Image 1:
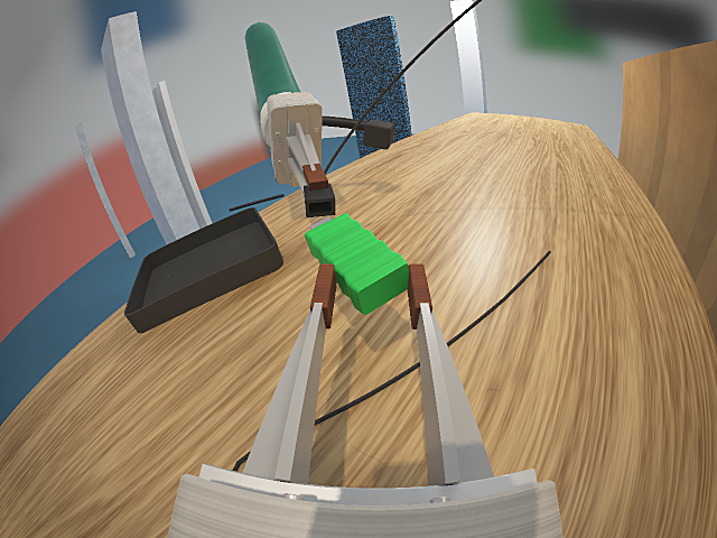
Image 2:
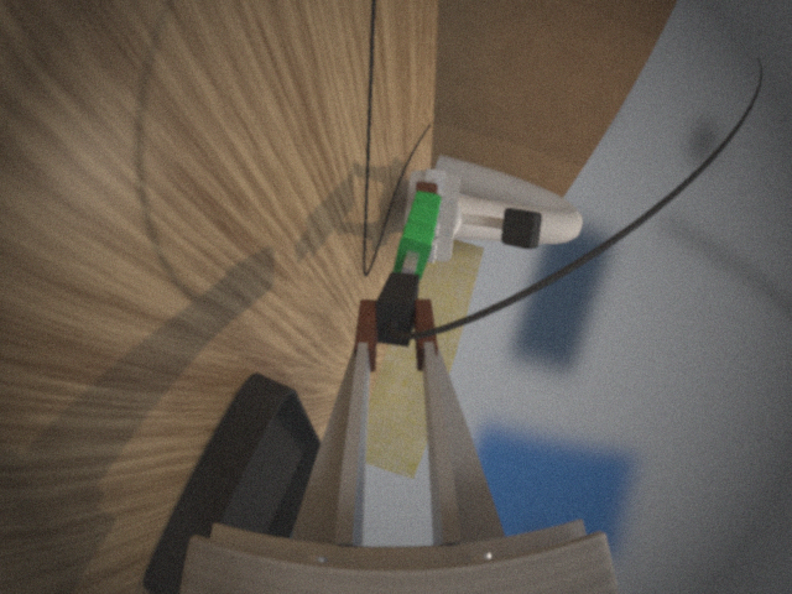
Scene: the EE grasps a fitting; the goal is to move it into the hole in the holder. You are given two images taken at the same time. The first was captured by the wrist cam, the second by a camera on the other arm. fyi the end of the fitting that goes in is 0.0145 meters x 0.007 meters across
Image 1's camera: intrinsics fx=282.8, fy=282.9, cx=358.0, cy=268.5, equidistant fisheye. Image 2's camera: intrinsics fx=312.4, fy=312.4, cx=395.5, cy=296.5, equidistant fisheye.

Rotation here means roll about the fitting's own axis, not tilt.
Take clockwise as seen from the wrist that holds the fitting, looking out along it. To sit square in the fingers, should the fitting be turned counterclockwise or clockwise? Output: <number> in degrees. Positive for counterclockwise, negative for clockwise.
-11
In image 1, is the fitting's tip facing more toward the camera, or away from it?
Away
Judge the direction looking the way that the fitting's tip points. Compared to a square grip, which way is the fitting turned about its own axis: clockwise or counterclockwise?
Counterclockwise
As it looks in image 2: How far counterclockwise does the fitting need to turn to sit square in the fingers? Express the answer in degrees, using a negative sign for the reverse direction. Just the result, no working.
11
